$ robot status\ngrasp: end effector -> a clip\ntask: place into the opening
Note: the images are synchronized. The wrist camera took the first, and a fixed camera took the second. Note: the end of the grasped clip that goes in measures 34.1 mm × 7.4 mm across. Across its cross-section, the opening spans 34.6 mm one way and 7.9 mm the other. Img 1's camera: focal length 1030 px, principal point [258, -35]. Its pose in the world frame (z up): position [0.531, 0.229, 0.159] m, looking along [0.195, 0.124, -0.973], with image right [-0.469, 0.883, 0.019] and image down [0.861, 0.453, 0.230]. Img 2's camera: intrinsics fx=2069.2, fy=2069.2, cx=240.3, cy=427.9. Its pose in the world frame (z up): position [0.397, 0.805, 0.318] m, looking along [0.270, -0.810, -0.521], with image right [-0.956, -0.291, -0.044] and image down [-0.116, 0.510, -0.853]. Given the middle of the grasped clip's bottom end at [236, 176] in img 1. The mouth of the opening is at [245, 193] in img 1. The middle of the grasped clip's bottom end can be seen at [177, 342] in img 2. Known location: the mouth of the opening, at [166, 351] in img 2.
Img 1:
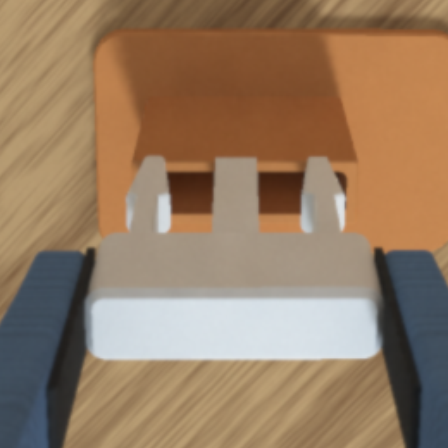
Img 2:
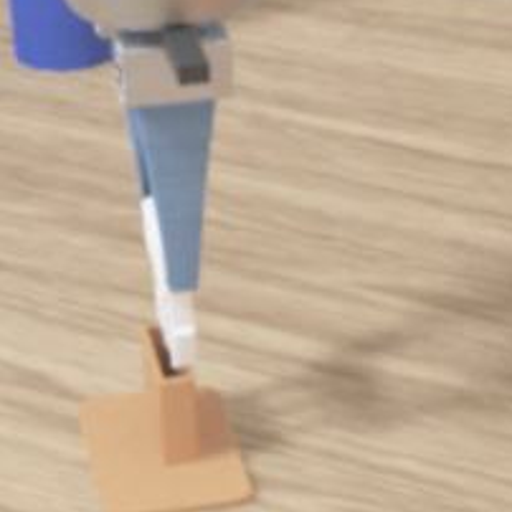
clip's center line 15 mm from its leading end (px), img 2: [174, 301]
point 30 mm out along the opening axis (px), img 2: [160, 267]
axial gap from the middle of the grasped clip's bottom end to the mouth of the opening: 0.0018 m
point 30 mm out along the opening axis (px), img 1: [246, 287]
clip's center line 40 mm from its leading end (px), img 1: [234, 313]

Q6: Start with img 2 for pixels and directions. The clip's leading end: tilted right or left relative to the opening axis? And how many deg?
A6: right, 0.9 degrees
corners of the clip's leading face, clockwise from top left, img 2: [159, 322], [181, 319], [197, 364], [173, 367]
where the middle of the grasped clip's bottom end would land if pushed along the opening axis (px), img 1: [236, 172]
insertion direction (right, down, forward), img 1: [-0.02, -0.23, 0.97]
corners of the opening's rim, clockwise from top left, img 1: [142, 171], [347, 171], [345, 214], [143, 214]
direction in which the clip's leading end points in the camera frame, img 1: [-0.02, -0.25, 0.97]
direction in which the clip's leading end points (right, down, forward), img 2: [0.06, 0.85, 0.52]

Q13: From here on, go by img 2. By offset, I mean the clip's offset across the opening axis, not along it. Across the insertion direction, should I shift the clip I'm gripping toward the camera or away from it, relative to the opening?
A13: I should shift it toward the camera.

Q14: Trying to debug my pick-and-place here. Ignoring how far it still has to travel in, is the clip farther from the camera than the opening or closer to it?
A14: Farther
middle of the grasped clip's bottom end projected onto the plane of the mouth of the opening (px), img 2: [178, 347]
